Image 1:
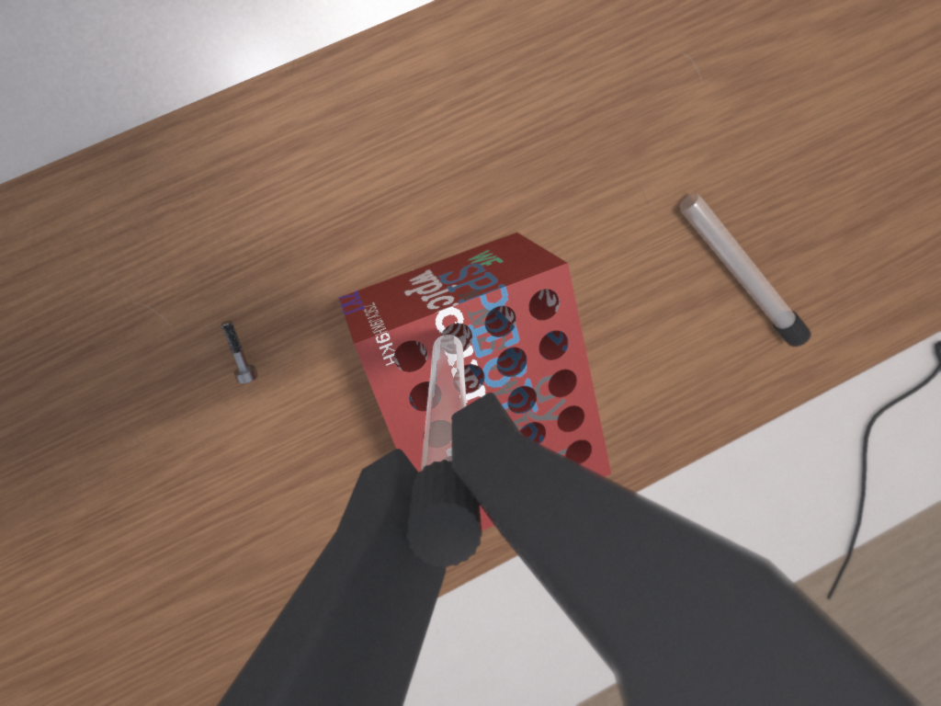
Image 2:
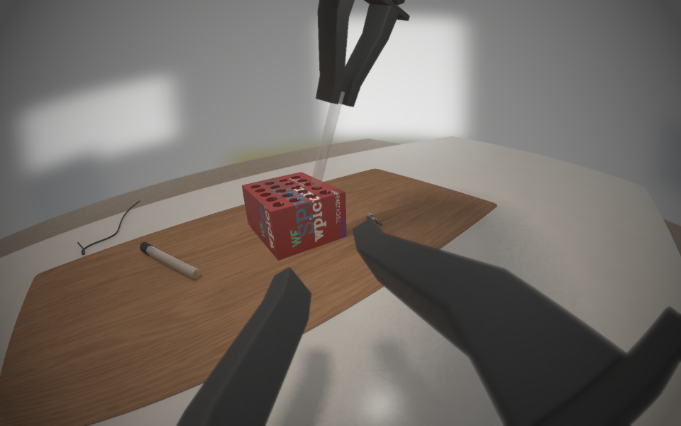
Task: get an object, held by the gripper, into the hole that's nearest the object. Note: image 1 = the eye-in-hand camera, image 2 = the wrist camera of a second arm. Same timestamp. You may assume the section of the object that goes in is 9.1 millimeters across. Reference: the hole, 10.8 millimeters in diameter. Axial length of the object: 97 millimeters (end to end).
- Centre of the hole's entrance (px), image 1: [456, 338]
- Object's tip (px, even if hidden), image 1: [447, 348]
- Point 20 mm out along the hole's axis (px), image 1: [474, 364]
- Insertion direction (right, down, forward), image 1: [-0.29, -0.39, 0.88]
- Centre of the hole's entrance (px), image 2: [310, 196]
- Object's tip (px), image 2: [315, 186]
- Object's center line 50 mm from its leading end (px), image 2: [329, 130]
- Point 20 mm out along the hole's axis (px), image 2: [308, 174]
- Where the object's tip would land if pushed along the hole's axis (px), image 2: [316, 195]
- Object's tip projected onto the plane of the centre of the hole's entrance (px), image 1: [440, 337]
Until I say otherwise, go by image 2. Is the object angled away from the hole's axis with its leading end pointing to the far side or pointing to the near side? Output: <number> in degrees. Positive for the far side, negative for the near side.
3
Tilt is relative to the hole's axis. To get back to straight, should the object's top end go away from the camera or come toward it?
Away
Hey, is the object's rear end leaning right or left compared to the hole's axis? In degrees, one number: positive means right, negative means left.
16
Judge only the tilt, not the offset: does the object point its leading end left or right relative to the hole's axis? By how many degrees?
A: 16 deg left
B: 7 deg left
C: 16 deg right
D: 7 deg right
A
